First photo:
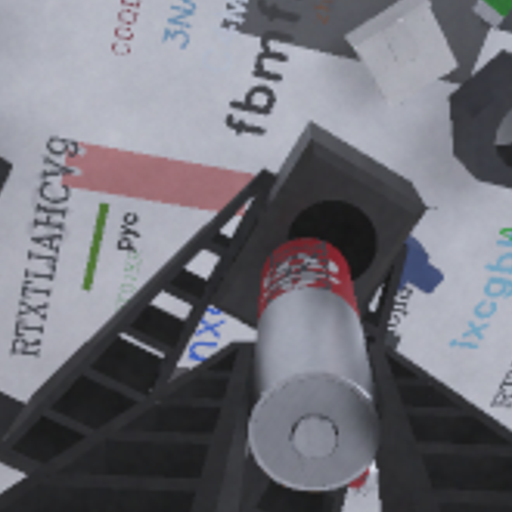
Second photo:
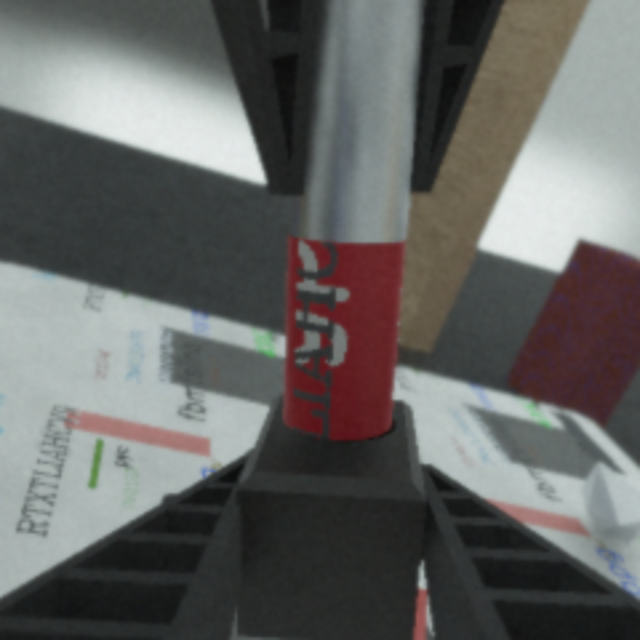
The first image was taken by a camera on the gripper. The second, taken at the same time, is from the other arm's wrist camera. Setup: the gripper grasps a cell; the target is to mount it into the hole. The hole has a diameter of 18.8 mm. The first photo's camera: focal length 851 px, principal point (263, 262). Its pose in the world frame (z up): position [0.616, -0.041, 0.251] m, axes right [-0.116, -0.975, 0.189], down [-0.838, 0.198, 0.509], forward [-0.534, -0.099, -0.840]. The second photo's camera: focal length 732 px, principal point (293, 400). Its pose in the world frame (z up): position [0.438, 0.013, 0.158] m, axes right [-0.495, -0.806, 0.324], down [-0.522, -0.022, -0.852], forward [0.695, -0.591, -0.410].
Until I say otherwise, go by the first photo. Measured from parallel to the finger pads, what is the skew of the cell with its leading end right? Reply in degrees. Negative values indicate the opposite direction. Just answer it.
-1.2
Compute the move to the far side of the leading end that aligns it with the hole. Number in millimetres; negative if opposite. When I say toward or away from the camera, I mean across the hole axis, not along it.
-6.4
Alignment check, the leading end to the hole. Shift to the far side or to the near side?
near side
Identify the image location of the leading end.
(305, 279)
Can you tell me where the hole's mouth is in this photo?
(331, 243)
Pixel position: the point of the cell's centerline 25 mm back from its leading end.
(308, 324)
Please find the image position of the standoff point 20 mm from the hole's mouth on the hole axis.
(335, 274)
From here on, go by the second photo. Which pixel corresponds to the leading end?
(336, 422)
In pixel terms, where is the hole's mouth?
(344, 421)
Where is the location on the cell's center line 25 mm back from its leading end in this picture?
(344, 274)
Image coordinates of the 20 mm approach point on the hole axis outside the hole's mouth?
(349, 313)
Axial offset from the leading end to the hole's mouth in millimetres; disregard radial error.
3.1 mm
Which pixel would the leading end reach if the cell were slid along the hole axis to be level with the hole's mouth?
(336, 439)
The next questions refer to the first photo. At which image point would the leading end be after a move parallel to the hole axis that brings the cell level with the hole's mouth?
(305, 274)
